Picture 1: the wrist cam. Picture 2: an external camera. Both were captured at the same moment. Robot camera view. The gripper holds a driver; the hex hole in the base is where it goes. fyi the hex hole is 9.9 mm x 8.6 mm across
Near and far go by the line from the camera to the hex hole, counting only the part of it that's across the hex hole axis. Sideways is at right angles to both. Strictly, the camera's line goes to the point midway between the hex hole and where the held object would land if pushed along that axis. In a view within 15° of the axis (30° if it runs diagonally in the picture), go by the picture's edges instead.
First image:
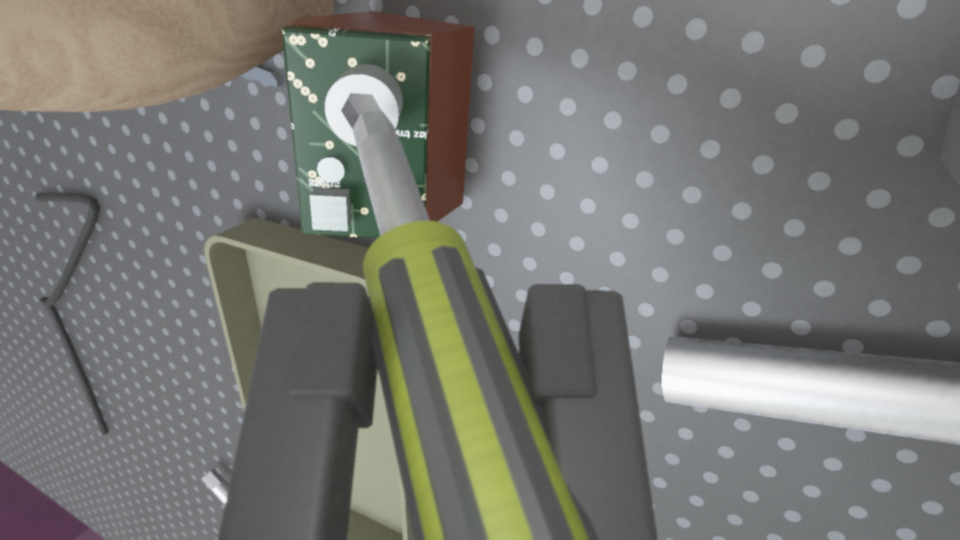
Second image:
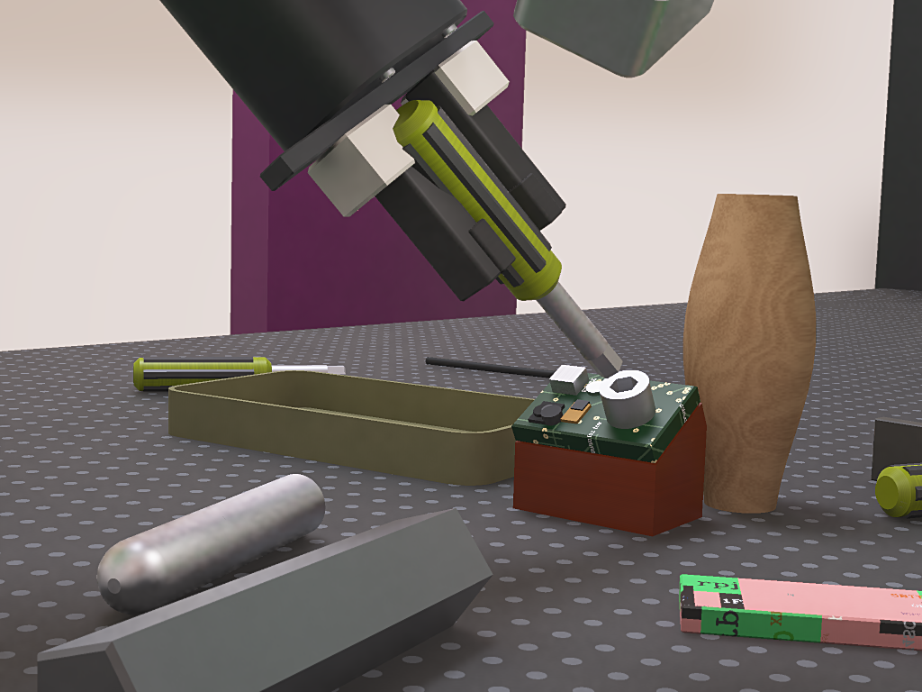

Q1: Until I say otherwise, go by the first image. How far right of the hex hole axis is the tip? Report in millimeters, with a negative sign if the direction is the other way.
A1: +3.5

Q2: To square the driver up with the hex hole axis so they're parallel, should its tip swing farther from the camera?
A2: yes

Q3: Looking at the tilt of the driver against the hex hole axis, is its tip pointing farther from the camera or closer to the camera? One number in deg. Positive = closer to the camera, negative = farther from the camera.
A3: +6

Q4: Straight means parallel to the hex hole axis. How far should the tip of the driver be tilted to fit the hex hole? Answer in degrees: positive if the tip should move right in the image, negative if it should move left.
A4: +21°

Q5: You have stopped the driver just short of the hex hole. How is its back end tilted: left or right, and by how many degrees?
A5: Right, 21°

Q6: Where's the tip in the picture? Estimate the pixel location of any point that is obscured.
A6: (372,126)

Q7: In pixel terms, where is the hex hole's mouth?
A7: (362,112)

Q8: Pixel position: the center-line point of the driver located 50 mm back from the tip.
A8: (424,288)

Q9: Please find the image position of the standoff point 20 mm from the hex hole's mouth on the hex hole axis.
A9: (347,138)

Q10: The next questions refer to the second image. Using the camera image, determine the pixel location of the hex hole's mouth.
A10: (623,384)

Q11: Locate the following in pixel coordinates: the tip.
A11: (611,369)

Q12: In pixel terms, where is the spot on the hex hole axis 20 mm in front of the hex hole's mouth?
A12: (611,333)

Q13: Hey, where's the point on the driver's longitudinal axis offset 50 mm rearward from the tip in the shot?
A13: (526,265)

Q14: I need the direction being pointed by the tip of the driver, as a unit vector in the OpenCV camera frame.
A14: [0.58, 0.65, 0.49]

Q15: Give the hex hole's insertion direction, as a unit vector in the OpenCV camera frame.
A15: [0.26, 0.83, 0.48]

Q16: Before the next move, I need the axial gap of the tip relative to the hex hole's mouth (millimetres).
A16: 8.4 mm

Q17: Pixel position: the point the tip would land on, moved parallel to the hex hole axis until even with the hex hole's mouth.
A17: (617,390)

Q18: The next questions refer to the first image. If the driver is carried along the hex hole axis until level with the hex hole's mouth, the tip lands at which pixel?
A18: (377,115)
